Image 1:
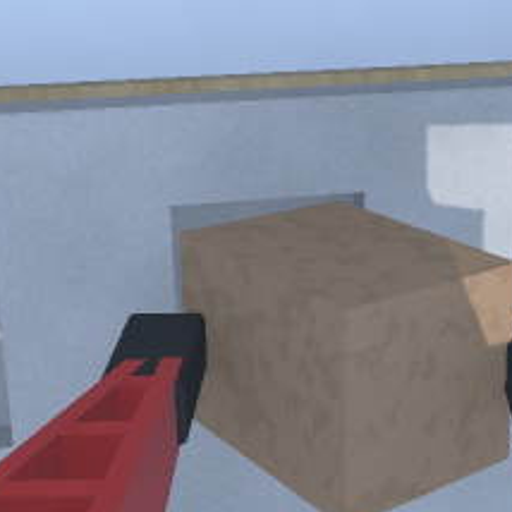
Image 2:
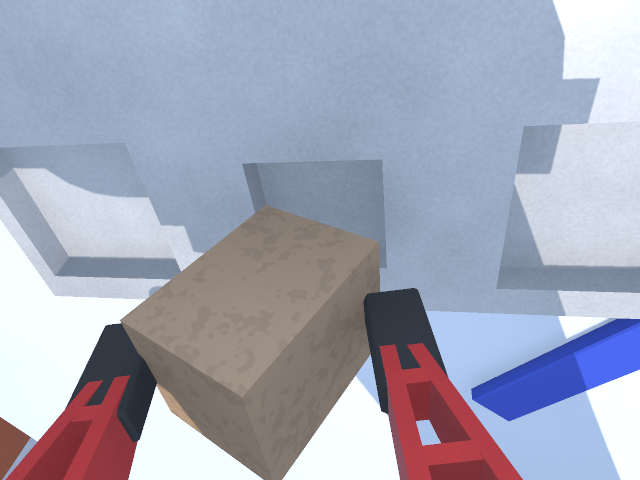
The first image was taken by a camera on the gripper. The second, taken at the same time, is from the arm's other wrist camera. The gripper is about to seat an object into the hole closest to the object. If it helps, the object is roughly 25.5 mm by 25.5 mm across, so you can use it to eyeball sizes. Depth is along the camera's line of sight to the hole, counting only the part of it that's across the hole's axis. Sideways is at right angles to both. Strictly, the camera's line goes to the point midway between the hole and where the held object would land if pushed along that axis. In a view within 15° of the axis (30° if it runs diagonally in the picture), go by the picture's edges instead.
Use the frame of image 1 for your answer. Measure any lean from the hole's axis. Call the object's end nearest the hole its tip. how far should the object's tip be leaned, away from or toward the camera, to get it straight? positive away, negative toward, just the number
+11.0°
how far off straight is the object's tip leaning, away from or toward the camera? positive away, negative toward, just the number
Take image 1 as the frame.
-11.0°
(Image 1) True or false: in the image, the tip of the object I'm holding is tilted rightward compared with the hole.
False
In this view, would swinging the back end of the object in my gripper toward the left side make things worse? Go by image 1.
No
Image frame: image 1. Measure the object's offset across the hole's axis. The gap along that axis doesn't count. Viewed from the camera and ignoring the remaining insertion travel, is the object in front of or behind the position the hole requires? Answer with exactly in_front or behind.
in_front
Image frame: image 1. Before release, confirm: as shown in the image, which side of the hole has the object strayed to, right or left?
Left
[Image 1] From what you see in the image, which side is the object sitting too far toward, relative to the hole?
The left
